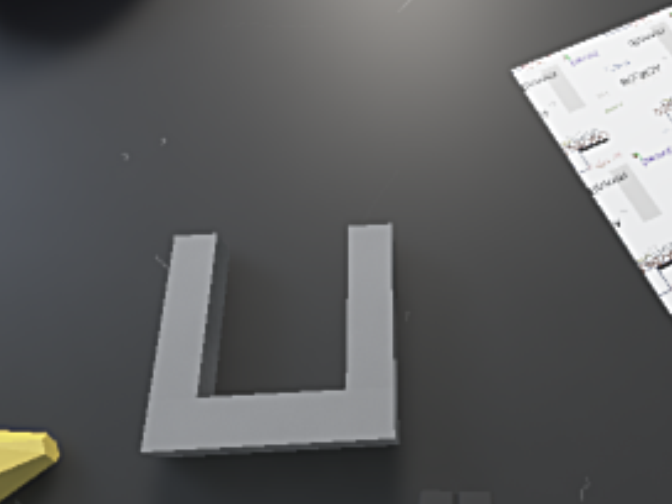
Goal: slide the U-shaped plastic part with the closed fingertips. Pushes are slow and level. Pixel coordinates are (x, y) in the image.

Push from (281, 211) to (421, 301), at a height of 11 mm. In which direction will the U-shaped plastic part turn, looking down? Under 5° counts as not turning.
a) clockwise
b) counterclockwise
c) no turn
a
